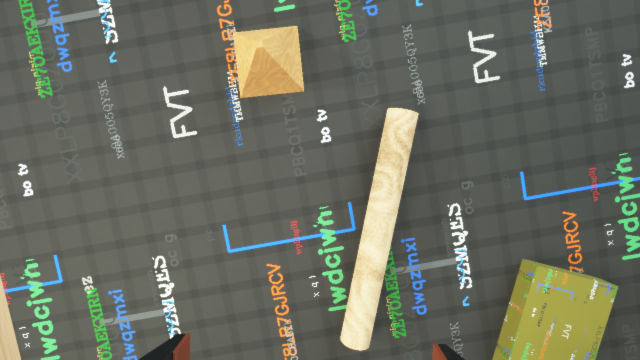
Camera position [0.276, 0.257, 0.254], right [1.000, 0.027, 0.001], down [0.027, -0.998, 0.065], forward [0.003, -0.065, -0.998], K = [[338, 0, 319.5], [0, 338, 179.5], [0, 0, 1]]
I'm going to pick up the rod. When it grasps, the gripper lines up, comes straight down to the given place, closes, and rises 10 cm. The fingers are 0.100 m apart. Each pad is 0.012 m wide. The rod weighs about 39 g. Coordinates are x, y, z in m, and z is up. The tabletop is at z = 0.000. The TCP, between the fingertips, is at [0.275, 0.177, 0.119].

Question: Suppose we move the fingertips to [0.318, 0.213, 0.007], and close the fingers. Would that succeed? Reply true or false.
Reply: true

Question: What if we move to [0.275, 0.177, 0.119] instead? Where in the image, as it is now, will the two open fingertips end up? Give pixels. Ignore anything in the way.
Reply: [190, 345] and [432, 355]

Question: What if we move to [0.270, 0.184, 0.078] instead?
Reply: [209, 290] and [396, 298]
